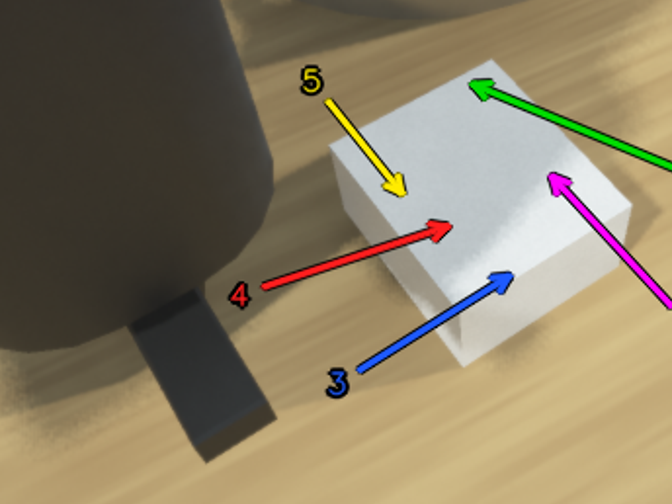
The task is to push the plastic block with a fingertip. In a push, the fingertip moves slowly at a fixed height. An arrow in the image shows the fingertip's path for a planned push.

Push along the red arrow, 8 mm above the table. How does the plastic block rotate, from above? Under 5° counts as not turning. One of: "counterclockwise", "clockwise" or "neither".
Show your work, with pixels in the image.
The push goes from [264, 286] to [447, 226].
In the image, it goes mostly right.
The center of mass is at [478, 207]. Projected to the push's height, it's at [478, 216].
The push's line passes through the center of mass.
Pushing right, through the center of mass, slides it with almost no turn.
Answer: neither
